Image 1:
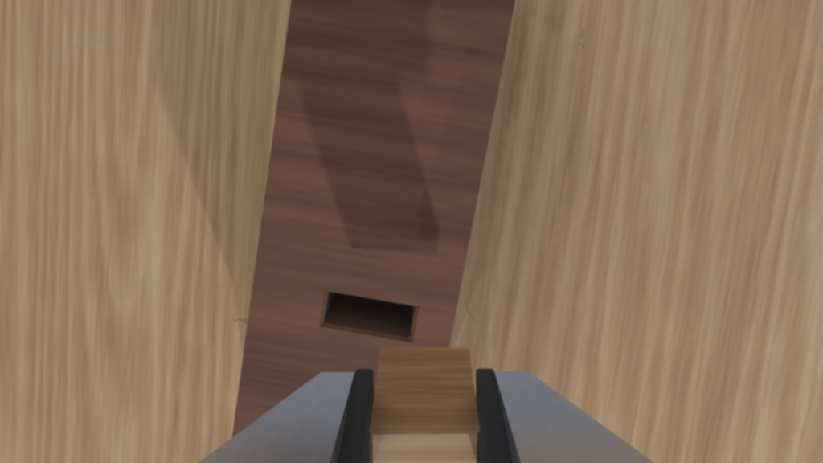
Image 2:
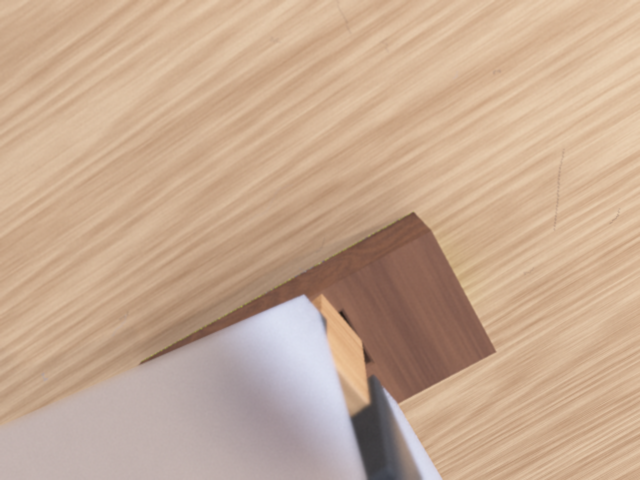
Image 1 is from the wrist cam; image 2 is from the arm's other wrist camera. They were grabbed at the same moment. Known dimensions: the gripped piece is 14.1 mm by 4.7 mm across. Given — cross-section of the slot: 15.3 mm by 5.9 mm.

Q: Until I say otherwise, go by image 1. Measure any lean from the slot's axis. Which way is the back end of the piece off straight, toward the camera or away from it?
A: Toward the camera, by 2°.
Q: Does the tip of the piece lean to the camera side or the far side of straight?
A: It leans to the far side, by 2°.
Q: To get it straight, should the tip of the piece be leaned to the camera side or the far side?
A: Lean it 2° to the camera side.
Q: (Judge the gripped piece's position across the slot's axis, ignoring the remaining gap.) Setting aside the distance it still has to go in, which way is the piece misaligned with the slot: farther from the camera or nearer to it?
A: Farther
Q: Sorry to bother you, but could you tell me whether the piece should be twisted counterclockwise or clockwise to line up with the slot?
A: Clockwise
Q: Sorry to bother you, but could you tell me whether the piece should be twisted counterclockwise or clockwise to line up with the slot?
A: Clockwise
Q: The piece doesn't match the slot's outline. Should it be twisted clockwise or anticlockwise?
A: clockwise
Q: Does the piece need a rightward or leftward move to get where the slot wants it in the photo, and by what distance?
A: Leftward, 10 mm
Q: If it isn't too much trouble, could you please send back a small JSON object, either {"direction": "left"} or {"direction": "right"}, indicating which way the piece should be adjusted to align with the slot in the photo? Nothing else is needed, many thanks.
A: {"direction": "left"}
